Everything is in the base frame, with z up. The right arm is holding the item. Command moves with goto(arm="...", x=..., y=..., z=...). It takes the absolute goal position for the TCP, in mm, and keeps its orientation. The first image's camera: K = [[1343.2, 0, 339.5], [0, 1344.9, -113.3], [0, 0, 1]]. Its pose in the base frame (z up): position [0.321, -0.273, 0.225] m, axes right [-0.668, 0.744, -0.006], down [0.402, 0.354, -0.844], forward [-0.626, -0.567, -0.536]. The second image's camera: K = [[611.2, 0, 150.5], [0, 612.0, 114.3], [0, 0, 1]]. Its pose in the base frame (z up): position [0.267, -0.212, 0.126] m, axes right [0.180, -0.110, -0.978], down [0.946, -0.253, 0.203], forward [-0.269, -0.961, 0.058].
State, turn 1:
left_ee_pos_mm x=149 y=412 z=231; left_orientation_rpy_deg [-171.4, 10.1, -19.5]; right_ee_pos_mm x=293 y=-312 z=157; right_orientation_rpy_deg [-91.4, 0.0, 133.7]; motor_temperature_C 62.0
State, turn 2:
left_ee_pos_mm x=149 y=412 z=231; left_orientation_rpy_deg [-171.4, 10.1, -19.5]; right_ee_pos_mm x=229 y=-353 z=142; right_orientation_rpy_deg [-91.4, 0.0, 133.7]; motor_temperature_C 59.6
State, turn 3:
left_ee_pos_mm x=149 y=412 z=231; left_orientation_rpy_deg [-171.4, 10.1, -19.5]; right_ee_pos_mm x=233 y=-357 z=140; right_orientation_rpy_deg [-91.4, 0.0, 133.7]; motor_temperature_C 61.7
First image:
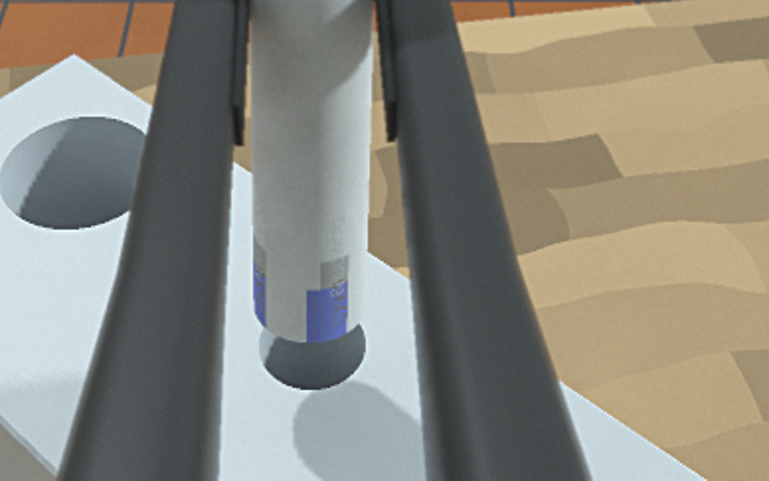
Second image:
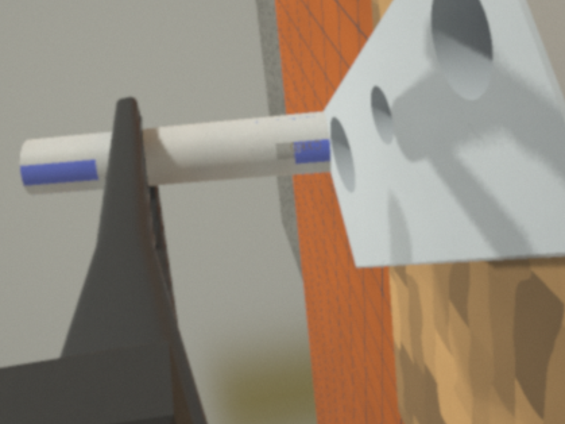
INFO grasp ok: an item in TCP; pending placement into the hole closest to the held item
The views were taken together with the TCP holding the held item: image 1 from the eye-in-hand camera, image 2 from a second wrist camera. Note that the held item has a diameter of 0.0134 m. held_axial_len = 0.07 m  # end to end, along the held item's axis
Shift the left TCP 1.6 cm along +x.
goto(arm="left", x=165, y=412, z=231)
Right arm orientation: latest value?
[-91.4, 0.0, 133.7]
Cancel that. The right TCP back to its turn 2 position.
goto(arm="right", x=229, y=-353, z=142)
